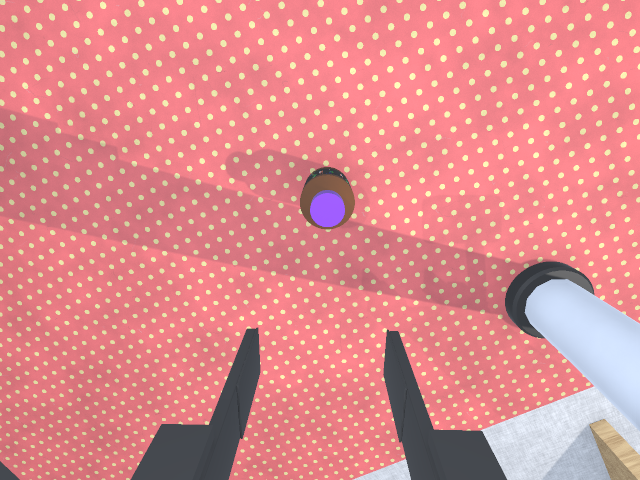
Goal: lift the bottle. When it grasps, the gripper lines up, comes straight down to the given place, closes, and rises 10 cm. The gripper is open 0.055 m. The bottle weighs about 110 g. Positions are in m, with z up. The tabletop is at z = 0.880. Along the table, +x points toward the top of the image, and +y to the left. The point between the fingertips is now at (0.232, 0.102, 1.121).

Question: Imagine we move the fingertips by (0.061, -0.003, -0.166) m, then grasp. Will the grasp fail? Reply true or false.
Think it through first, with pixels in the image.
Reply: Open fingertips: (295, 168) and (360, 169)
Their height above the table: 0.076 m
Way in: clear.
The fingers overlap it by 0.001 m from their tips.
They only catch its edge, so the first finger pushes it aside.
Answer: true

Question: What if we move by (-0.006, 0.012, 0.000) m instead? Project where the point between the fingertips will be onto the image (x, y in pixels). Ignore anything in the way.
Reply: (296, 363)

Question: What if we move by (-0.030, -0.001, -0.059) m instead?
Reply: (324, 334)

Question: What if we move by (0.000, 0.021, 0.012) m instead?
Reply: (269, 368)

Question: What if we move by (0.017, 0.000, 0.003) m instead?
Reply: (322, 319)
